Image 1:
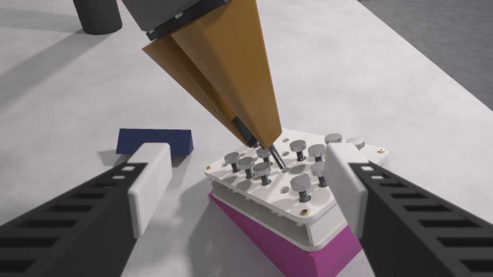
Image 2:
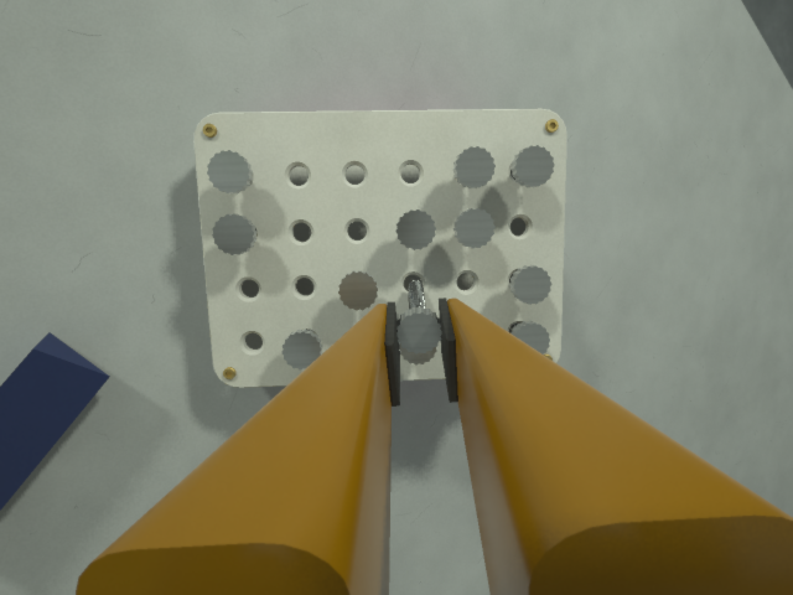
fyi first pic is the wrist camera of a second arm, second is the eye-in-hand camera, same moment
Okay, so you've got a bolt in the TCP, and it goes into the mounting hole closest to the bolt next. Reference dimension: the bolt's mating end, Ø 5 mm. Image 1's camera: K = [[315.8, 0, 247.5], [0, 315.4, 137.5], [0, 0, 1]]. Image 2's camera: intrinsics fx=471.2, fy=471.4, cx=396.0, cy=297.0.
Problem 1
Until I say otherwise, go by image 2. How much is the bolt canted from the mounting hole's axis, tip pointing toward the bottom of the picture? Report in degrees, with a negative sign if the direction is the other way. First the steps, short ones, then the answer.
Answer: Tip at x=415, y=287
30 mm back along its center line: x=418, y=328
If it were straight, that would be at x=427, y=301
The difference has a component of 27.2 px toward the bottom of the picture
At about 3.74 px/mm, that's 27.2 / 3.74 = 7.3 mm
Its tail end leans asin(7.3 / 30) = 14° that way, so its tip points toward the top of the picture
Answer: -14
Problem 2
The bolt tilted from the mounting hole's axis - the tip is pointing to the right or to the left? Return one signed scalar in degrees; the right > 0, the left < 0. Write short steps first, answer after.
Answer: Tip at x=415, y=287
30 mm back along its center line: x=418, y=328
If it were straight, that would be at x=427, y=301
The difference has a component of 7.9 px to the left
At about 3.79 px/mm, that's 7.9 / 3.79 = 2.1 mm
Its tail end leans asin(2.1 / 30) = 4° that way, so its tip points to the right
Answer: 4
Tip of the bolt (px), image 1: x=282, y=167
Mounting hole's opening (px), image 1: x=283, y=170
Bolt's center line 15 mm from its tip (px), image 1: x=273, y=151
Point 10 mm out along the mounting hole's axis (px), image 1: x=280, y=157
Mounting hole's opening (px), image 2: x=413, y=284
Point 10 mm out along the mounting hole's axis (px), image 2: x=416, y=288
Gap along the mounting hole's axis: 2.8 mm
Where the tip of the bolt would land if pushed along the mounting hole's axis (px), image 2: x=414, y=286
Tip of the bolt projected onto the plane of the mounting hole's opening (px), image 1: x=283, y=170
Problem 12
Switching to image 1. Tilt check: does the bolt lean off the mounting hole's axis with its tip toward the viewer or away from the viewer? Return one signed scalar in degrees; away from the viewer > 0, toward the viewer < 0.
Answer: 5
